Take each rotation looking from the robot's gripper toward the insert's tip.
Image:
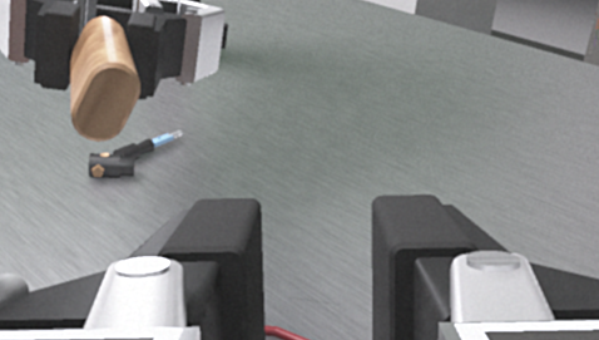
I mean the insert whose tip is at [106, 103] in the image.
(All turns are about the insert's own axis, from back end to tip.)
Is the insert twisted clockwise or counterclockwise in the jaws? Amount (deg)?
20° counterclockwise
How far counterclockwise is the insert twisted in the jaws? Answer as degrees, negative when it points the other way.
20
